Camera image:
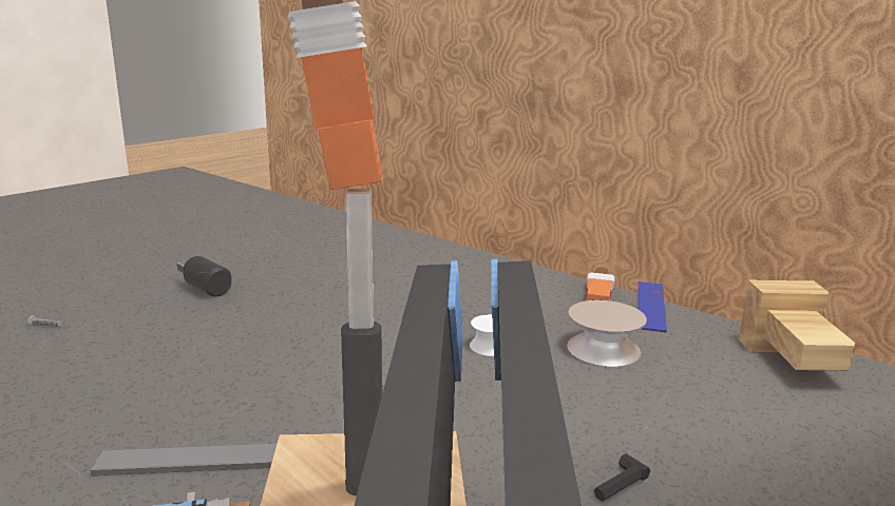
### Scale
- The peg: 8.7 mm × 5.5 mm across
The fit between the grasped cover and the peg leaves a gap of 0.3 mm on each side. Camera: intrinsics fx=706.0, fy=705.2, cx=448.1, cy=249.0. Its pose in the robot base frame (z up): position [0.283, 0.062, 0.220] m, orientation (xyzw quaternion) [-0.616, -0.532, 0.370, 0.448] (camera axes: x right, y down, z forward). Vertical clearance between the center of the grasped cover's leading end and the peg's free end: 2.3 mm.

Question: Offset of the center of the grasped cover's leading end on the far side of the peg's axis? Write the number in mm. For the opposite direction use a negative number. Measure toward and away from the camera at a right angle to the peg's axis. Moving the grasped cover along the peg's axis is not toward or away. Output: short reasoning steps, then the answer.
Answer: Leading end at (357, 182), peg at (358, 190)
Gap along the axis ≈ 2.3 mm
Pushed straight on, it lands at (357, 188)
Its miss has a component of 1.3 px farther from the camera
Scale that way ≈ 0.72 px/mm
Offset = 1.3 / 0.72 = 1.8 mm
Final answer: +1.8
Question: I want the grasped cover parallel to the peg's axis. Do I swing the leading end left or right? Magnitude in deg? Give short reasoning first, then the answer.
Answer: Leading end at (357, 182)
50 mm back along its center line: (327, 29)
If it were straight, that would be at (353, 28)
The difference has a component of 26.5 px left
At about 3.18 px/mm, that's 26.5 / 3.18 = 8.3 mm
Its back end leans asin(8.3 / 50) = 10° that way, so its leading end points right
Final answer: 10 degrees left
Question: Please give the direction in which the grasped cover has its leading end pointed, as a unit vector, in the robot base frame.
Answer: [0.06, 0.16, -0.98]
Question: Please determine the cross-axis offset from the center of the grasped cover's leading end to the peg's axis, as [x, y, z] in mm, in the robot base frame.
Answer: [1.9, 0.3, 0.0]
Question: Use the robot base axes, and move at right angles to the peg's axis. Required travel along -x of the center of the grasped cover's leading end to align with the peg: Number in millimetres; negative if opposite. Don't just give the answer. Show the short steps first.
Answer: Move right ≈ 0.4 mm, along [0.03, 1.00, 0.00]
Move farther from the camera ≈ -1.9 mm, along [-1.00, 0.03, 0.00]
x: 0.4 × 0.03 + -1.9 × -1.0 = 1.9 mm
Final answer: -1.9
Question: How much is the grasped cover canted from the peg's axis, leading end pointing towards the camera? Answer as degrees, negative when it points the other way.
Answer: +3
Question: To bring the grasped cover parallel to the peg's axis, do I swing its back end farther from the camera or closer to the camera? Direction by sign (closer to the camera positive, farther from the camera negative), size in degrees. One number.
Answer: +3
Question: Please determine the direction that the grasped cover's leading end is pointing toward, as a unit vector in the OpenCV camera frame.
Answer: [0.15, 0.94, 0.29]
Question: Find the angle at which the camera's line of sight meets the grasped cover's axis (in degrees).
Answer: 80
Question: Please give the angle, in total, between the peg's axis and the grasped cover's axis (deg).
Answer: 10
